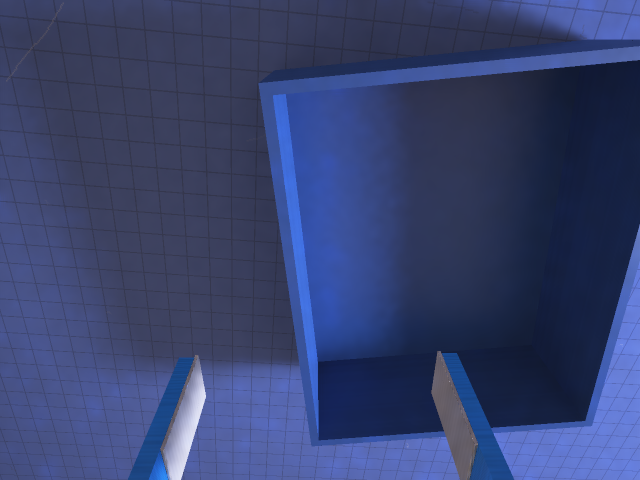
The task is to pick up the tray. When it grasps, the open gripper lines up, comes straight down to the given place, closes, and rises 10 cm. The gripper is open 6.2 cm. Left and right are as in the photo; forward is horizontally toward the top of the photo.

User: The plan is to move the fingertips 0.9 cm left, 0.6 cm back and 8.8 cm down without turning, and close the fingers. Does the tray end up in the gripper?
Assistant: Yes

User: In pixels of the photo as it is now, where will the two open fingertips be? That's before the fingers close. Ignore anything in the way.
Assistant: (231, 246) and (364, 244)

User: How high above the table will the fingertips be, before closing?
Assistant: 2.5 cm

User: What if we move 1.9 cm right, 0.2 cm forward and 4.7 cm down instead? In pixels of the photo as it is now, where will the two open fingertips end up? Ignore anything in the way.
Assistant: (285, 276) and (454, 274)

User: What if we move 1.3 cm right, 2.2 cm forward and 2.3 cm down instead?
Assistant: (255, 262) and (465, 259)
